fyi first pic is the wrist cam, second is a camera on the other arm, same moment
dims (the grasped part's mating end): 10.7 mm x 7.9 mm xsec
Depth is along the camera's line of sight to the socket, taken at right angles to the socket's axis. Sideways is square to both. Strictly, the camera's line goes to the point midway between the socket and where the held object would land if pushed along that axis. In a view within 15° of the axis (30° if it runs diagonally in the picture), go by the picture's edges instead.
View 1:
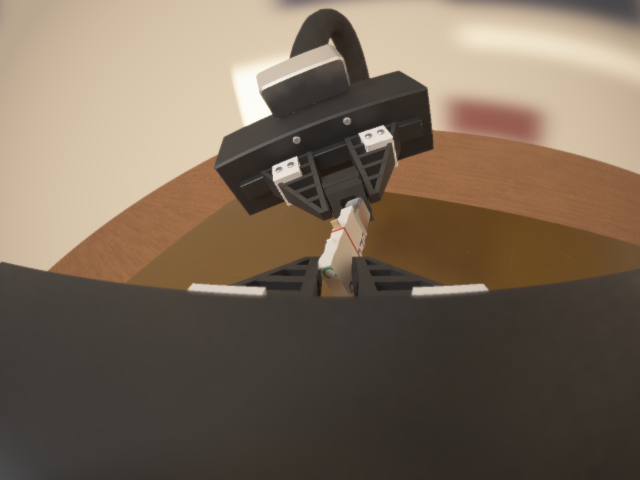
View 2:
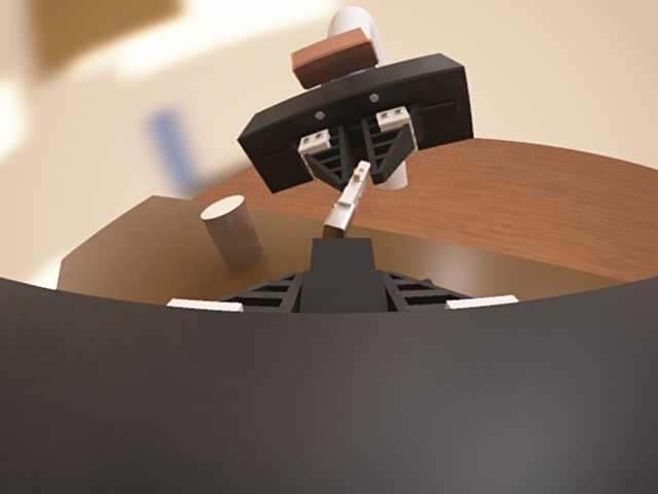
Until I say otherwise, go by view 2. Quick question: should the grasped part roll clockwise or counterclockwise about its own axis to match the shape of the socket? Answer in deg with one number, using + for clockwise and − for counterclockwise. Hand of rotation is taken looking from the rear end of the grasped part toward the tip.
8
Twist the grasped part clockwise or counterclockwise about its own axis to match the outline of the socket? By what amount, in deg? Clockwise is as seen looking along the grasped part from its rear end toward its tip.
8 degrees clockwise
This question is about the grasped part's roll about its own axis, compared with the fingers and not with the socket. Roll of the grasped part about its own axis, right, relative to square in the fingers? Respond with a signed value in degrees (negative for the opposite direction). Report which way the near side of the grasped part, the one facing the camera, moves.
28
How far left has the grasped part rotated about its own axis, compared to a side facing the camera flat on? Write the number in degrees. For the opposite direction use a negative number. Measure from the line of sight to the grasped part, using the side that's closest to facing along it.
13
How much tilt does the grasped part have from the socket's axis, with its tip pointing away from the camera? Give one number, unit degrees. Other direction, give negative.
-1
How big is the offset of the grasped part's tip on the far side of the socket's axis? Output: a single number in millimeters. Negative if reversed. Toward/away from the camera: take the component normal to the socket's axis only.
-1.9
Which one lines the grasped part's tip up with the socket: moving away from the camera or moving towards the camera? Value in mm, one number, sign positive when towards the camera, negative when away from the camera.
-1.9
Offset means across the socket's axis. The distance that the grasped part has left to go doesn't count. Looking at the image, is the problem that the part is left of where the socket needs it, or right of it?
It's left of it.
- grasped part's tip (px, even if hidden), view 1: (358, 209)
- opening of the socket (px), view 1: (351, 207)
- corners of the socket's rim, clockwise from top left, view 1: (339, 200), (355, 195), (362, 214), (346, 220)
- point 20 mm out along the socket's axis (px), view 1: (356, 223)
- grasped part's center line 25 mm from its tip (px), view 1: (349, 238)
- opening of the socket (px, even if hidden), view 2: (341, 261)
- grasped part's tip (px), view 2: (332, 237)
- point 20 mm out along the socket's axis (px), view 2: (340, 222)
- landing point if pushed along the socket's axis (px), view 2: (332, 257)
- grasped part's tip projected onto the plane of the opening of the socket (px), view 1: (355, 202)
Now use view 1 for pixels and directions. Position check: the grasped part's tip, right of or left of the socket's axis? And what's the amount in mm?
3.2 mm right
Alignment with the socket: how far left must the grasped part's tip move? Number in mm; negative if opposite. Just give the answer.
3.2
